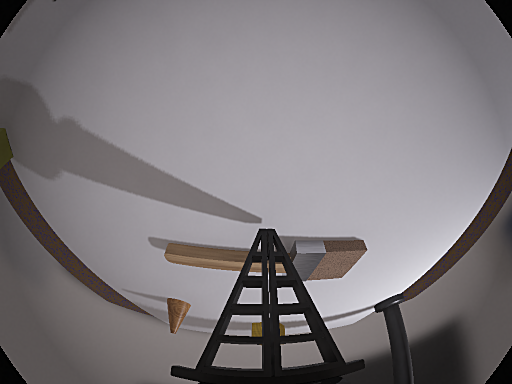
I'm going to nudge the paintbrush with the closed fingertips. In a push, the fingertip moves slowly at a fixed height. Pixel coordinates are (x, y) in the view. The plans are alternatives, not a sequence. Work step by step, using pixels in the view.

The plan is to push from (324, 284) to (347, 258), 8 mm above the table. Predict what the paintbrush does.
Center of mass: (289, 263)
Looking along the push, its line passes 59 mm right of the center of mass.
Pushing on the right turns it counterclockwise.
Answer: It slides, and turns counterclockwise by about 20° (seen from above).

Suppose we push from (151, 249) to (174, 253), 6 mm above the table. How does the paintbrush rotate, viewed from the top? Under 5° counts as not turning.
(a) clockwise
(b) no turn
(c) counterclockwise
Center of mass: (289, 263)
The line of the push goes through the center of mass.
That leaves almost no lever to turn it.
Answer: b
